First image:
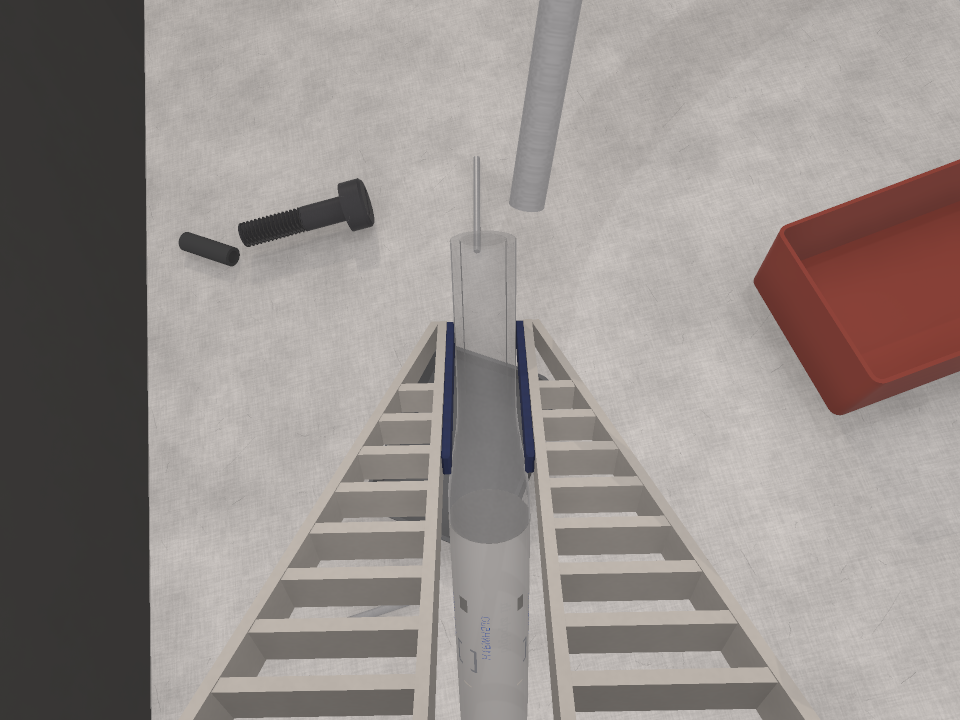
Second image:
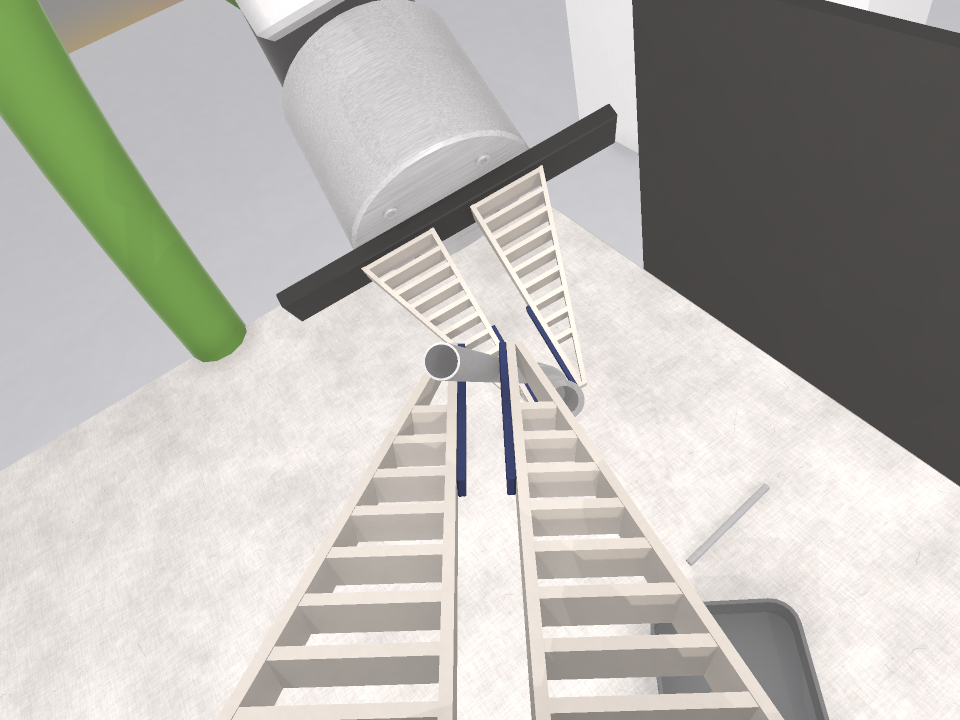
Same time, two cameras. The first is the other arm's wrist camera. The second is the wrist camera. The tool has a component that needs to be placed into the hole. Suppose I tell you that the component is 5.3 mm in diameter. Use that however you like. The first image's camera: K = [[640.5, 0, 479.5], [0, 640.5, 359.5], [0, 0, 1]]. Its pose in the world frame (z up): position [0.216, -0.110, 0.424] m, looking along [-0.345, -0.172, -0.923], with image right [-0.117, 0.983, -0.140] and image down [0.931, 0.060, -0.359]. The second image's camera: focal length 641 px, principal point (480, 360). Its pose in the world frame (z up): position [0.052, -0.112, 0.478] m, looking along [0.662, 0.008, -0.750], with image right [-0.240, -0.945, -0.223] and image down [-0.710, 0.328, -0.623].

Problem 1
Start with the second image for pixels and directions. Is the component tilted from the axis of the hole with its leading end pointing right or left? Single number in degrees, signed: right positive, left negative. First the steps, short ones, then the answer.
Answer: Leading end at (524, 373)
50 mm back along its center line: (490, 368)
If it were straight, that would be at (541, 383)
The difference has a component of 50.2 px left
At about 5.17 px/mm, that's 50.2 / 5.17 = 9.7 mm
Its rear end leans asin(9.7 / 50) = 11° that way, so its leading end points right
=> 11
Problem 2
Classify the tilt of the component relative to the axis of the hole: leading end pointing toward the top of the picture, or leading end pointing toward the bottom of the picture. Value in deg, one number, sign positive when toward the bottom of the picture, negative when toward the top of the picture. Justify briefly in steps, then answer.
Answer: Leading end at (524, 373)
50 mm back along its center line: (490, 368)
If it were straight, that would be at (541, 383)
The difference has a component of 14.5 px toward the top of the picture
At about 5.17 px/mm, that's 14.5 / 5.17 = 2.8 mm
Its rear end leans asin(2.8 / 50) = 3° that way, so its leading end points toward the bottom of the picture
=> 3
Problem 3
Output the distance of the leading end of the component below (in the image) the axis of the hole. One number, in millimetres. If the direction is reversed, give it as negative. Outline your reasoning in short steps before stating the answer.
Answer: Leading end at (524, 373), hole at (564, 400)
Gap along the axis ≈ 8.8 mm
Pushed straight in, it lands at (522, 372)
Its miss has a component of 27.5 px toward the top of the picture
Scale that way ≈ 3.51 px/mm
Offset = 27.5 / 3.51 = 7.8 mm
=> -7.8
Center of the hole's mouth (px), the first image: (483, 239)
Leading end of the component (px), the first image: (526, 204)
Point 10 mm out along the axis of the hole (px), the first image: (481, 180)
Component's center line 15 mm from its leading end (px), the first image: (544, 99)
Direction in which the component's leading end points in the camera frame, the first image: [-0.12, 0.81, 0.57]
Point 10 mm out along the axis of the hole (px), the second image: (569, 403)
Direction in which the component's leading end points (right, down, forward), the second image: [0.20, 0.04, 0.98]
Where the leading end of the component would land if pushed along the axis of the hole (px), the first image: (526, 261)
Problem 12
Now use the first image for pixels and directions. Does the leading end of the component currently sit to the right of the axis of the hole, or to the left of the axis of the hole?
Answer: Right
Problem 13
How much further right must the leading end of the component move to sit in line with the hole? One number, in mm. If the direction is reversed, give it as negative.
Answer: -7.0
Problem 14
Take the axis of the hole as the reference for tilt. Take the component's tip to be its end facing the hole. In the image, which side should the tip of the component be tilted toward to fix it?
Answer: Right
